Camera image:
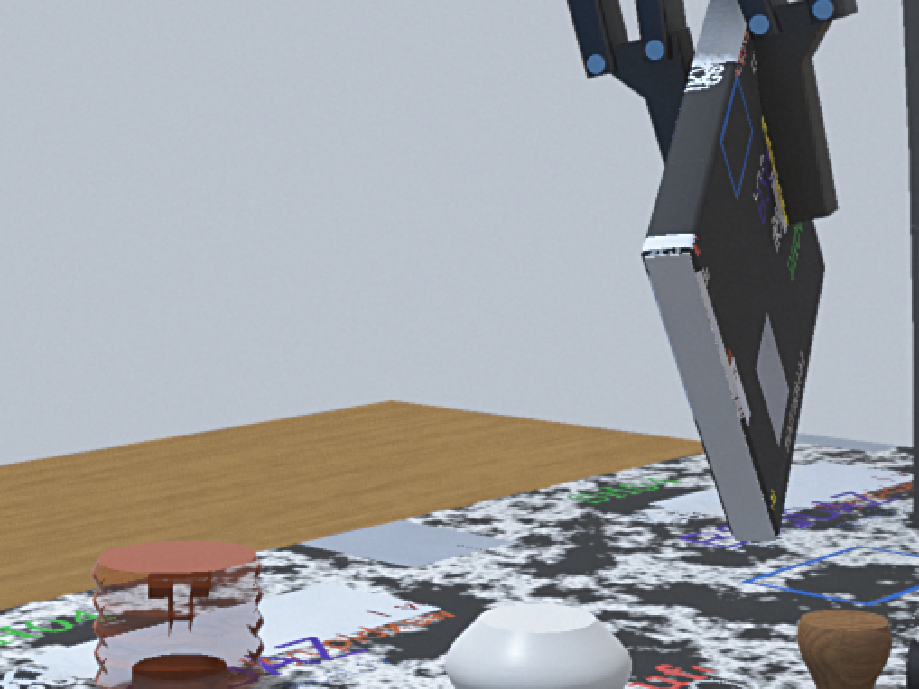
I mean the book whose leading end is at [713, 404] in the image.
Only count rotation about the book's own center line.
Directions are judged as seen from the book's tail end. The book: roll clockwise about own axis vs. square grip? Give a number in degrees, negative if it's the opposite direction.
-7

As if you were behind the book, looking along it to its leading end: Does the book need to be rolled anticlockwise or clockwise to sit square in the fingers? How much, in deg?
Clockwise, 7°
